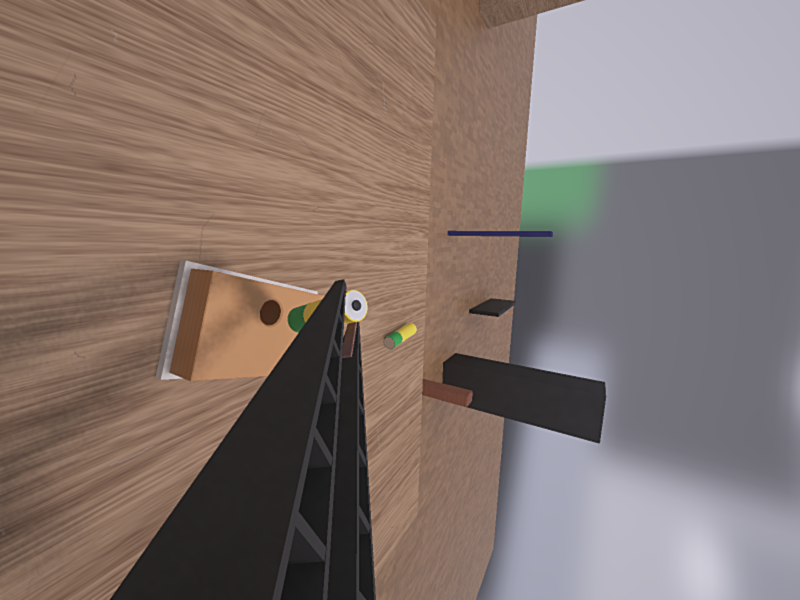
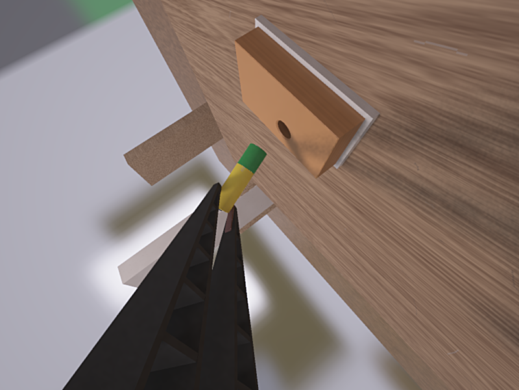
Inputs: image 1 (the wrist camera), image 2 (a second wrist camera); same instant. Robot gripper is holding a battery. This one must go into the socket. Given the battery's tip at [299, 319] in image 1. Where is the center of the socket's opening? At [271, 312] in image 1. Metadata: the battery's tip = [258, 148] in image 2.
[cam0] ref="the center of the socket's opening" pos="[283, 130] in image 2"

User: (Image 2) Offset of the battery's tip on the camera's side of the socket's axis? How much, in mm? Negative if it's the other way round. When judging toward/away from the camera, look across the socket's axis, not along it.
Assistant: 1.4
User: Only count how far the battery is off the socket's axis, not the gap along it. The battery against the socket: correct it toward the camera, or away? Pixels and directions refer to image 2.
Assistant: away
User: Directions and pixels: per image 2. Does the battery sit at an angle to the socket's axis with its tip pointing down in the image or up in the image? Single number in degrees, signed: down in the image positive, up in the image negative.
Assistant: -21
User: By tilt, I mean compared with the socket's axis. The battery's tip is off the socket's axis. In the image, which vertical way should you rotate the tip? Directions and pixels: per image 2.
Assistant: Down
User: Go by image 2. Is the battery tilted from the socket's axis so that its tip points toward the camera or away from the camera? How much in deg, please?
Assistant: Toward, 5°
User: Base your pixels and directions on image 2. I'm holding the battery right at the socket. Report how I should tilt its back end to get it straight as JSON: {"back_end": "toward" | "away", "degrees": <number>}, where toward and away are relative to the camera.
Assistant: {"back_end": "toward", "degrees": 5}
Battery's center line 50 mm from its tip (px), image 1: [355, 305]
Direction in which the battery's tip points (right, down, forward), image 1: [-0.69, 0.17, 0.70]
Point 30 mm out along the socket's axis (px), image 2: [250, 153]
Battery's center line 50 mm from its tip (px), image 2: [219, 207]
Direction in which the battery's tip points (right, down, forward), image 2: [0.55, -0.84, 0.01]
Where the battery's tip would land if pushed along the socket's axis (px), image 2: [284, 130]
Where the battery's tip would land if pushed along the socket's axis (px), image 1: [270, 314]
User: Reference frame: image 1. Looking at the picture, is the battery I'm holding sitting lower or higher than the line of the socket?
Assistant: lower
